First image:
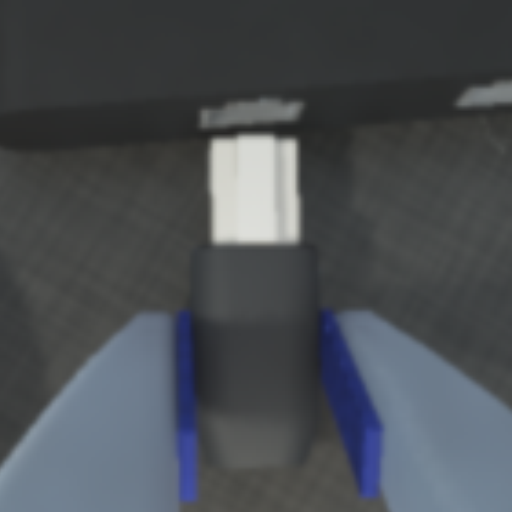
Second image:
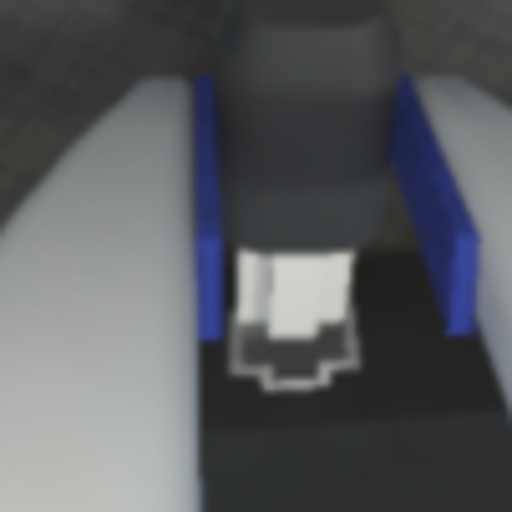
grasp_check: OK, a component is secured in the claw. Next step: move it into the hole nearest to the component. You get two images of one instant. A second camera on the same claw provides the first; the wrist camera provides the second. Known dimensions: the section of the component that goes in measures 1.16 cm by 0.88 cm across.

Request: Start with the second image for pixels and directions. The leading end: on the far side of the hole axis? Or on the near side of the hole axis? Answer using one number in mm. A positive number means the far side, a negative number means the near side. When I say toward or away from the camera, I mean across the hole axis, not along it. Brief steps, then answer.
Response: The second image: leading end at (290,299), hole at (293,339)
The first image: leading end at (252,144), hole at (250,115)
Let g be the gap along the axis, d the offset away from the second image's camera, and s the offset to the right in the second image
s ≈ -0.1 mm
In the second image it looks 4.6 mm out along the axis: 0.6 g + 0.8 d = 4.6
In the first image it looks 4.2 mm out along the axis: 0.97 g + 0.25 d - 0.03 s = 4.2
Solving: g = 3.5 mm, d = 3.1 mm
Answer: 3.1
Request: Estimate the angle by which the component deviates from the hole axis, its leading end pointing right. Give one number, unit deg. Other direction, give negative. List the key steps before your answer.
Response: Leading end at (290,299)
30 mm back along its center line: (304,110)
If it were straight, that would be at (278,110)
The difference has a component of 25.5 px right
At about 10.19 px/mm, that's 25.5 / 10.19 = 2.5 mm
Its back end leans asin(2.5 / 30) = 5° that way, so its leading end points left
Answer: -5
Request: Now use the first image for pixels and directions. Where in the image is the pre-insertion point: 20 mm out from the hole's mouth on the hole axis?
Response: (265,256)
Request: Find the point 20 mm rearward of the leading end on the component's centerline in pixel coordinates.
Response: (254,284)
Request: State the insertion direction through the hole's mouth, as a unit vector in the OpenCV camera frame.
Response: [-0.08, -0.96, 0.26]
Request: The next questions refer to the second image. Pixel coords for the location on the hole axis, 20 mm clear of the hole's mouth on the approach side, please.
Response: (286,224)
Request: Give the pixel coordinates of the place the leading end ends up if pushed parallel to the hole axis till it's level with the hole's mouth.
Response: (291,318)
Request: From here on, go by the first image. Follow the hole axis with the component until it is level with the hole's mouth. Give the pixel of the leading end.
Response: (249,120)
